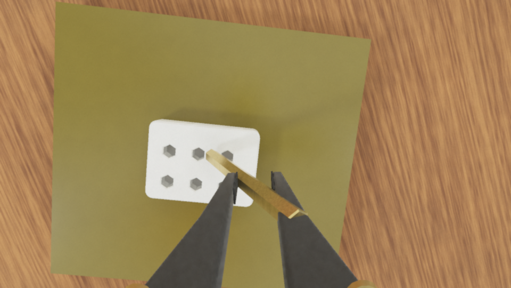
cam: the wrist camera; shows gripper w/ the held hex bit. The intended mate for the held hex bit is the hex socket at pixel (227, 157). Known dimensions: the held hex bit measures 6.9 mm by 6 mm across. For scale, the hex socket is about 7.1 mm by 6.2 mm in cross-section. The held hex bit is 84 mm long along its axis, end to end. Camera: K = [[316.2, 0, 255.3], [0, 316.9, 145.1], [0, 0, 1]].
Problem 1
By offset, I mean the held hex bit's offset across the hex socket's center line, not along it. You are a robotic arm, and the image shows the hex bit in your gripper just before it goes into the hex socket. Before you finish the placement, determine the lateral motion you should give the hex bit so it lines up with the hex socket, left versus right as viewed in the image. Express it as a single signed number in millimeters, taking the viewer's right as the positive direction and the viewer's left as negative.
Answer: +7.7 mm
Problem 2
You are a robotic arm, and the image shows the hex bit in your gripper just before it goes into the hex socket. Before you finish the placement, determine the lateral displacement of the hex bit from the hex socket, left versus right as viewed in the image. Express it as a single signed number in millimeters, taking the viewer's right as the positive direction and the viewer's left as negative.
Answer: -7.7 mm
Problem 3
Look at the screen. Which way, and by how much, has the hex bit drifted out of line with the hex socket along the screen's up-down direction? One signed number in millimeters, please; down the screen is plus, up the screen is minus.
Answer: -1.6 mm
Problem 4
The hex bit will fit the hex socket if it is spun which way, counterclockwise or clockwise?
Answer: clockwise
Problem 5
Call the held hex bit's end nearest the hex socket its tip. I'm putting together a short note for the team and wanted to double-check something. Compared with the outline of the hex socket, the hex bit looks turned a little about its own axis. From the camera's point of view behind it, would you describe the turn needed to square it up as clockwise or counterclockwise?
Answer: Clockwise
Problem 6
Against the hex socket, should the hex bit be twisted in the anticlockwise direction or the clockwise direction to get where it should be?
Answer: clockwise
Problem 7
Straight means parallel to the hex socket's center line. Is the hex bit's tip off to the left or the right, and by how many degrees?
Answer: The left, 22°
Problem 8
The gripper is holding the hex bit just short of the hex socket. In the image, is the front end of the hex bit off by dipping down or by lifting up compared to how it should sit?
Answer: up
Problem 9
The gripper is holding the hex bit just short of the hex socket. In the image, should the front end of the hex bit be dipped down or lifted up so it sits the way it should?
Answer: down
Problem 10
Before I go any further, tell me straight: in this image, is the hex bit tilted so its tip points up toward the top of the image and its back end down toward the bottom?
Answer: Yes
